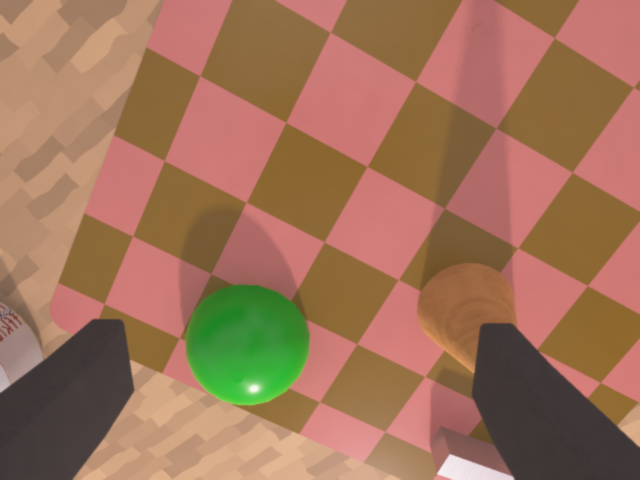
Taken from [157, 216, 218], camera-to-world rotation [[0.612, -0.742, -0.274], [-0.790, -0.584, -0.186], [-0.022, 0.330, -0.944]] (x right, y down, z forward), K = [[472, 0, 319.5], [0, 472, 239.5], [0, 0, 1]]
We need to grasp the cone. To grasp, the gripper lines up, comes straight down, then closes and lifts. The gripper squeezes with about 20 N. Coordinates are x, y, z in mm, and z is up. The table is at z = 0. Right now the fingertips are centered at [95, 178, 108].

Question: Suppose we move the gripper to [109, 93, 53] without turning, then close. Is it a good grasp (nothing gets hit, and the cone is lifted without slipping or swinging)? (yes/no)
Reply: yes

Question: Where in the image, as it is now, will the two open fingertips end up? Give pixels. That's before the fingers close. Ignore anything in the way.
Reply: [381, 369] and [614, 372]

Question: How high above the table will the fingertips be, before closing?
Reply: 53 mm
